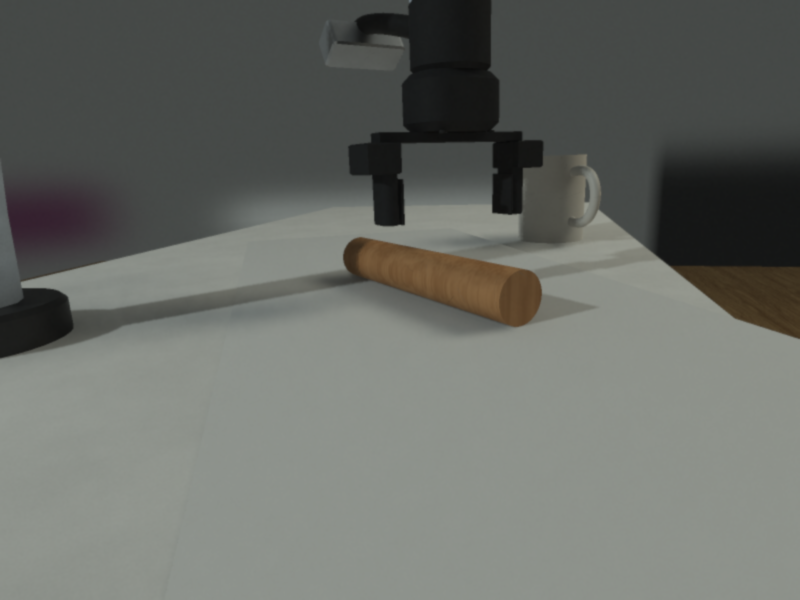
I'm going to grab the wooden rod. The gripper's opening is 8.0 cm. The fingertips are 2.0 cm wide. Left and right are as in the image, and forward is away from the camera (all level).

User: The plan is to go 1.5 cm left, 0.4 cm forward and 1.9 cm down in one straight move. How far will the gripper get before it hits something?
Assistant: All the way
